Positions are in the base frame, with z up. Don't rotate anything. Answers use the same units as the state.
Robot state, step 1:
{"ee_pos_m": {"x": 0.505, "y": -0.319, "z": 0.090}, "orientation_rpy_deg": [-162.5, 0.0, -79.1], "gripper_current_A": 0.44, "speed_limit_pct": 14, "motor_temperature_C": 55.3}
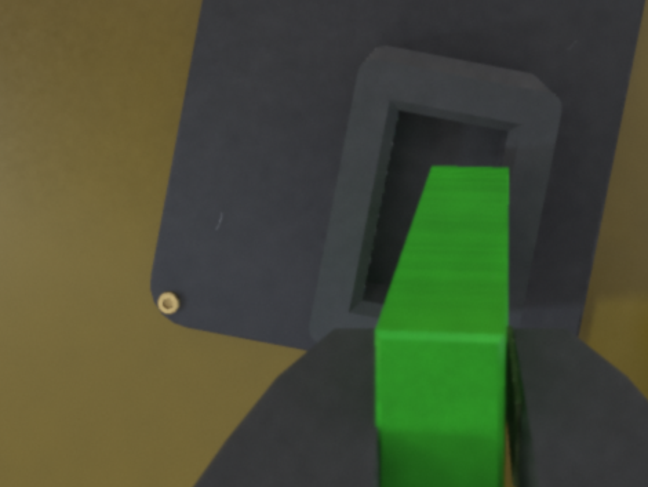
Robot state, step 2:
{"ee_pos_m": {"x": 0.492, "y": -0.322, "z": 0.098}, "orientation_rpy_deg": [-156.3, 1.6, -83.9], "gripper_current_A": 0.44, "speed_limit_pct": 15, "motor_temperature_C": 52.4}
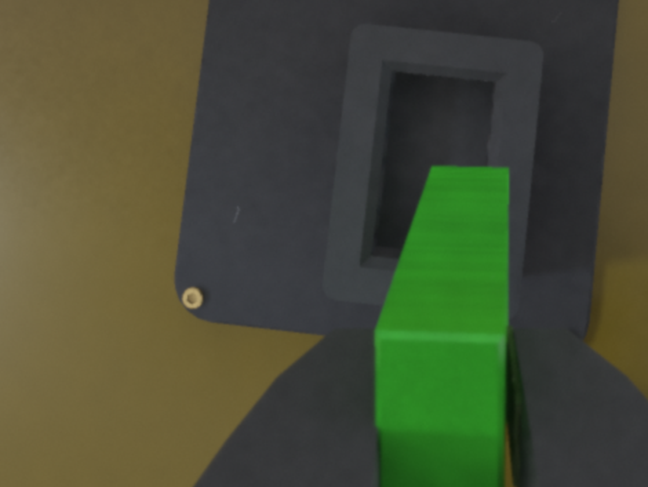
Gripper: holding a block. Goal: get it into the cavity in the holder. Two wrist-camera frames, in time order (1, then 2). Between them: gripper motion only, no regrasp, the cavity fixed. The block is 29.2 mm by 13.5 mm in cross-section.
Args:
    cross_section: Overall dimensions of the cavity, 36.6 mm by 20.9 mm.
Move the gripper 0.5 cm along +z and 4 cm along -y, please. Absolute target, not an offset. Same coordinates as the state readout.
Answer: {"x": 0.492, "y": -0.362, "z": 0.103}

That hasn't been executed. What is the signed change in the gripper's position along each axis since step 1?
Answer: {"x": -0.013, "y": -0.003, "z": 0.008}

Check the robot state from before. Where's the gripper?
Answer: {"x": 0.492, "y": -0.322, "z": 0.098}

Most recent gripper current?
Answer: 0.44 A
